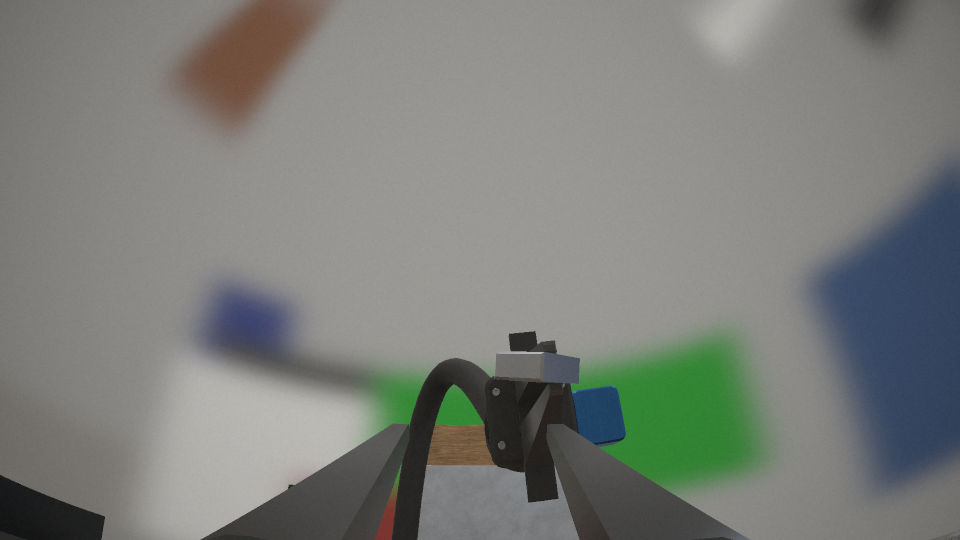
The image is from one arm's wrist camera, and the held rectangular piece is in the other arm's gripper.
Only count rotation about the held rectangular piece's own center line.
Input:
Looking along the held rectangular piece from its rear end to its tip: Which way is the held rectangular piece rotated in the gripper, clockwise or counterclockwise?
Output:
counterclockwise
